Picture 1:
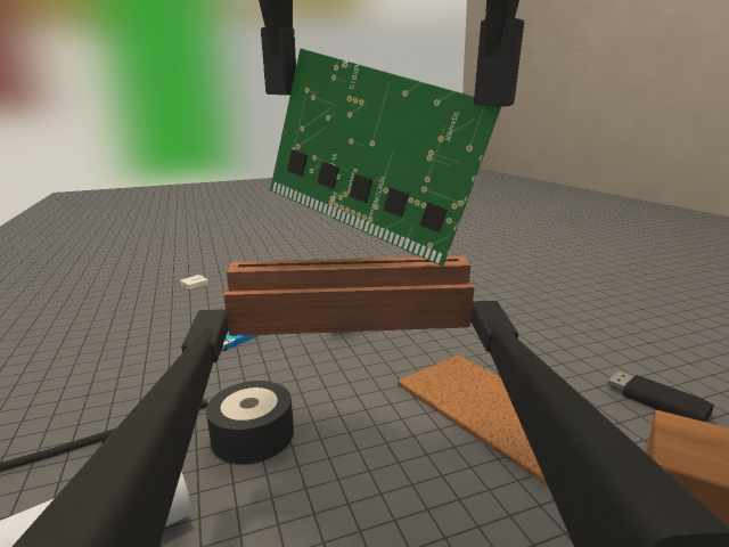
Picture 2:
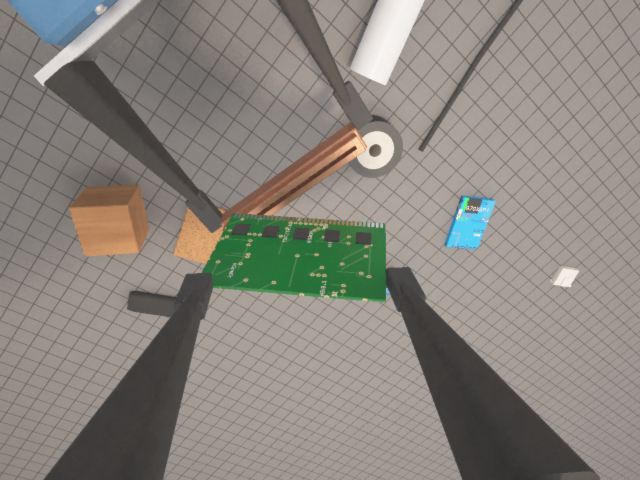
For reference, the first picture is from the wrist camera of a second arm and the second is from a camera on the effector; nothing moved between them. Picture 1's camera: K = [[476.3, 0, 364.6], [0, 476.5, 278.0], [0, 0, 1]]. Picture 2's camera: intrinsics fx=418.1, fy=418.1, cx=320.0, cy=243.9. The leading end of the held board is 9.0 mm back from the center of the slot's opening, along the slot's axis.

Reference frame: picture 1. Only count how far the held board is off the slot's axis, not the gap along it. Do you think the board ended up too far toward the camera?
No
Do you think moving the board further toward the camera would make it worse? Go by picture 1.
No
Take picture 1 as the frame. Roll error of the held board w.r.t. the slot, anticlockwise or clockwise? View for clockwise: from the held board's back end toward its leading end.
Clockwise
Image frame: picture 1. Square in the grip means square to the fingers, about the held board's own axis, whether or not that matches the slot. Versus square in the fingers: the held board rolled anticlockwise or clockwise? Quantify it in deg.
Anticlockwise, 2°
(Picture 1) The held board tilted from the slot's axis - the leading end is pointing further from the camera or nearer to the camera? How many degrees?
Nearer, 3°
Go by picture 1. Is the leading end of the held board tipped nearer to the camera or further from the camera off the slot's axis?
Nearer
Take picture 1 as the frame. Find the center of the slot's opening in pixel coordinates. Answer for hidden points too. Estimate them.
[350, 262]
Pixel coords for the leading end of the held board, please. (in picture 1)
[349, 225]
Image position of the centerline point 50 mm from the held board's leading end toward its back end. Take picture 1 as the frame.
[391, 77]
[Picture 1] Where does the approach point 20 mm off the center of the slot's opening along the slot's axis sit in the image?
[349, 205]
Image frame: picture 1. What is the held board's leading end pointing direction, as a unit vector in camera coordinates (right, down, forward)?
[-0.27, 0.90, 0.35]
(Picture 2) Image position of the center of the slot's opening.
[292, 191]
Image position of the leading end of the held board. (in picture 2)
[308, 219]
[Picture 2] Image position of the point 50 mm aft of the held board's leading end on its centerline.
[289, 291]
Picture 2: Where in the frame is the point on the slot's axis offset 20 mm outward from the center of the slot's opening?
[293, 206]
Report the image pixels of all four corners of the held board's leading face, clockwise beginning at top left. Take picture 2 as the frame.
[236, 212], [382, 222], [382, 225], [236, 215]
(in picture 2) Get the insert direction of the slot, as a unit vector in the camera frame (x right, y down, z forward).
[-0.09, -0.44, 0.89]
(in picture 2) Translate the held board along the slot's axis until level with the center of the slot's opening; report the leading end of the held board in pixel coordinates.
[306, 212]
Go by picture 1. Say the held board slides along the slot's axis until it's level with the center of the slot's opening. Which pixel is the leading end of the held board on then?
[350, 249]
